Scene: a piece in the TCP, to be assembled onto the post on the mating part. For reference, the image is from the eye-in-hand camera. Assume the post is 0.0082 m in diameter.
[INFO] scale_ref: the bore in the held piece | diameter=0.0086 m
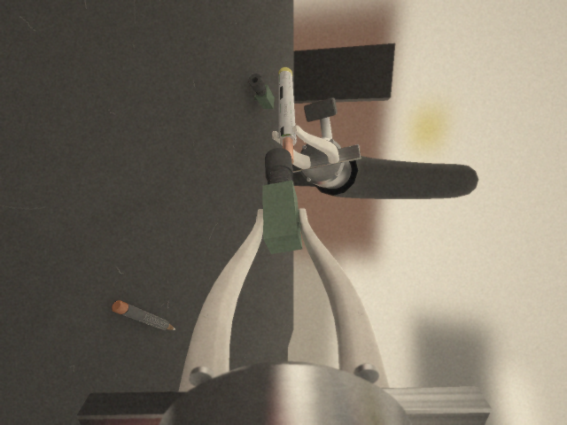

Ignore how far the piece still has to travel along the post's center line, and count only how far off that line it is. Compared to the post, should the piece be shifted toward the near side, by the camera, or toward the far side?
Toward the far side, 6.7 mm.
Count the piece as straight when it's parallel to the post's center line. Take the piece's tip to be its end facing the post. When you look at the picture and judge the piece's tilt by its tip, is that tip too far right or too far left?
The tip is too far left.
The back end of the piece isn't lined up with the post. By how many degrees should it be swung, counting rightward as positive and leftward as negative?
-2°
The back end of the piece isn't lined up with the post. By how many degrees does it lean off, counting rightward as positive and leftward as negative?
+2°
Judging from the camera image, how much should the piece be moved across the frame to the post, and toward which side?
7.3 mm toward the right
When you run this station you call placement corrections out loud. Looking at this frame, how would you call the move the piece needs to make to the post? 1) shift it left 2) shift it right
2
